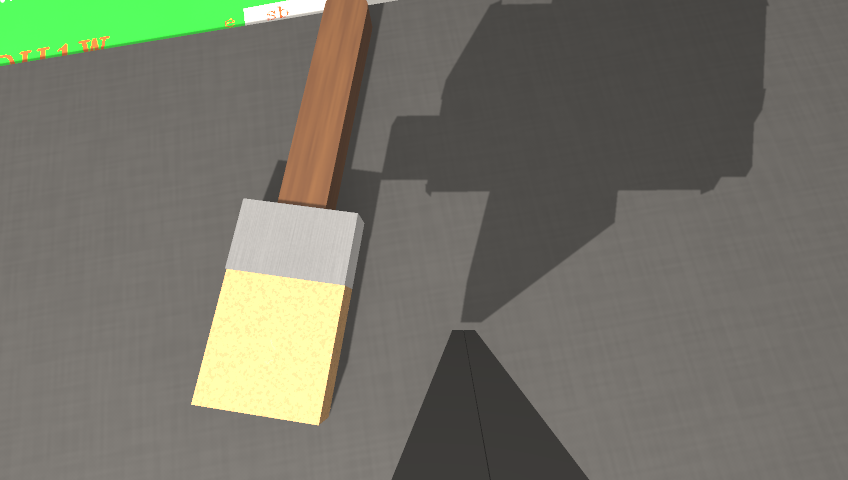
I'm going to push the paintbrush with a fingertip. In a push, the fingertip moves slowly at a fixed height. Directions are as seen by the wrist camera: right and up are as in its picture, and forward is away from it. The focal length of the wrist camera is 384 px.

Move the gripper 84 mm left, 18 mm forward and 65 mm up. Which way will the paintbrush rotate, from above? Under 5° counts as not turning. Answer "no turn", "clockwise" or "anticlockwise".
no turn

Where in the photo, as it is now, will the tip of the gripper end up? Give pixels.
(242, 158)
